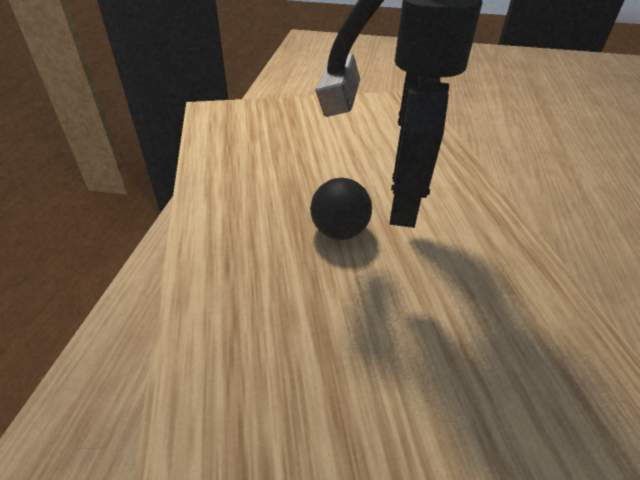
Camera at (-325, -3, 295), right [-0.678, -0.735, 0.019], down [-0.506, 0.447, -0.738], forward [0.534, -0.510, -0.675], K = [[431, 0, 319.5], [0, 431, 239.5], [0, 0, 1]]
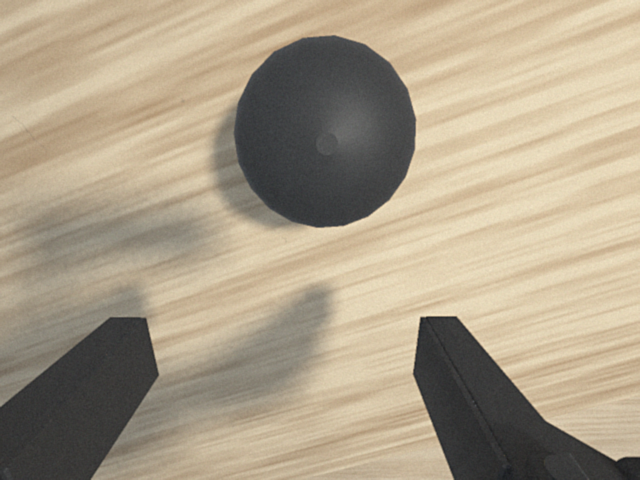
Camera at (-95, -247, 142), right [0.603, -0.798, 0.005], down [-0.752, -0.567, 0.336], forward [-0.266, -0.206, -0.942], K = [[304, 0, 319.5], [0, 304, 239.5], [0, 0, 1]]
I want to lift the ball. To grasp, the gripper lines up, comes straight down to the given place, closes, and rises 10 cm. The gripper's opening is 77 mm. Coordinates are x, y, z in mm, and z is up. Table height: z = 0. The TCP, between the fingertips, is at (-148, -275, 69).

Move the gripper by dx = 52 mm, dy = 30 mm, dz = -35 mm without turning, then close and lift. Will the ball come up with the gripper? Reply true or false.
true

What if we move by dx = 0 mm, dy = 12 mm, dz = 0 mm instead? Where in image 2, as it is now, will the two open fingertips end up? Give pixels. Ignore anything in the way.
(116, 326) and (385, 325)

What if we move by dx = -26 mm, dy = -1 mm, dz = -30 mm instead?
(164, 339) and (352, 339)

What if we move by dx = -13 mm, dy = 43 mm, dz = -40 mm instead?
(92, 247) and (285, 246)

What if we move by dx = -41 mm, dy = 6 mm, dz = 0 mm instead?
(79, 421) and (316, 420)

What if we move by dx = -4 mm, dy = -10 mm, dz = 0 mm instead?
(176, 370) and (430, 369)

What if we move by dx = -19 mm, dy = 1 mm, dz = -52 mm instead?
(190, 298) and (353, 298)

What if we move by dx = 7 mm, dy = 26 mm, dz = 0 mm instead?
(78, 282) and (363, 281)

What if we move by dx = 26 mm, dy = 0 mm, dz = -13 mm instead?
(213, 264) and (459, 263)
